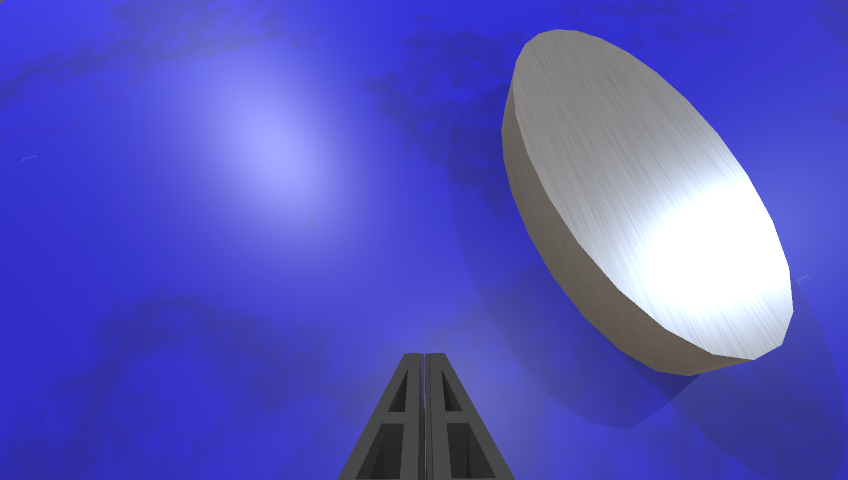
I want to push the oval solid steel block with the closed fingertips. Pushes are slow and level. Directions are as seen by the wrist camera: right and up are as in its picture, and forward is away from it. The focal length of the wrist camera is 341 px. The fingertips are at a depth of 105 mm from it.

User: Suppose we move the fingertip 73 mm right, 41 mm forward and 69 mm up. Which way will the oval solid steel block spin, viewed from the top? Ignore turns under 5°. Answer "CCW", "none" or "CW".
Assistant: none

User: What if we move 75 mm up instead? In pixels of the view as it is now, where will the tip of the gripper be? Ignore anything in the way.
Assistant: (424, 132)
